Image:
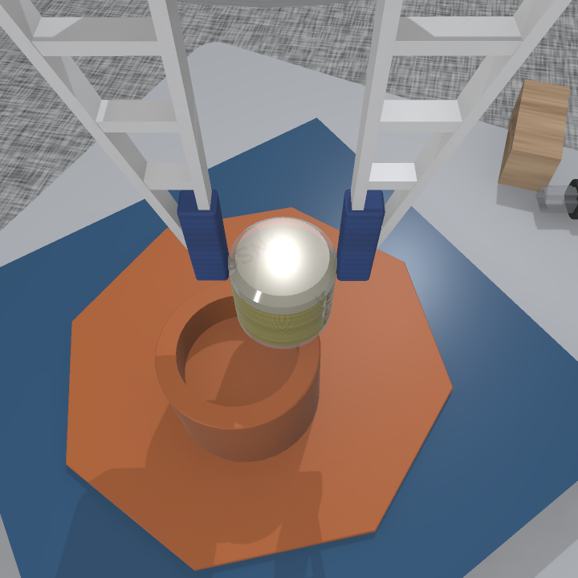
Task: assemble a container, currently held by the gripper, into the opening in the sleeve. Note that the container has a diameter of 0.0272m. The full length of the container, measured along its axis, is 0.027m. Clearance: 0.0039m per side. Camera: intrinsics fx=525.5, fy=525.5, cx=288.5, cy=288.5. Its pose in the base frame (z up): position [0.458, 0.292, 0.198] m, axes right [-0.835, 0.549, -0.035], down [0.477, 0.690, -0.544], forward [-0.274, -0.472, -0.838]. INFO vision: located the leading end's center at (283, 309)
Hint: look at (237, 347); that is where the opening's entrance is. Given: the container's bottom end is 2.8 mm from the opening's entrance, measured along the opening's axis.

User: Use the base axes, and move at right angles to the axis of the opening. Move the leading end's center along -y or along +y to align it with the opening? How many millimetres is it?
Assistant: 1.8 mm +y
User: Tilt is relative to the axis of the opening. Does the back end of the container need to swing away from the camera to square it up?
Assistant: Yes
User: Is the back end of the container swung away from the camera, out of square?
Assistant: No
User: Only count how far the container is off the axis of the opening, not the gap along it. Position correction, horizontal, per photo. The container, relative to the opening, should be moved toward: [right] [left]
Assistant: Left
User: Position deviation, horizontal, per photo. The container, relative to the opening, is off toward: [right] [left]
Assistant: Right
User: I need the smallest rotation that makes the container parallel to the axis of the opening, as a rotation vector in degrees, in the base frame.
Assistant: [3, 0, 0]
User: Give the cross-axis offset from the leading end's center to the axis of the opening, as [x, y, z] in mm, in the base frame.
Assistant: [16.9, 1.8, 0.0]
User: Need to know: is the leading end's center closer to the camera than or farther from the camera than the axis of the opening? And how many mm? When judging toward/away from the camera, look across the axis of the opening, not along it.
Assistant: 8.3 mm farther
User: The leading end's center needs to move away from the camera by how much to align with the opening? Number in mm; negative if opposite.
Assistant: -8.3
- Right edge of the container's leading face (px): (322, 302)
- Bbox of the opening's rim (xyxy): [176, 295, 299, 406]
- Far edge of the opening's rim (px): (230, 296)
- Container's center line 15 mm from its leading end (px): (283, 281)
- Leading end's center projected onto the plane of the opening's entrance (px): (284, 313)
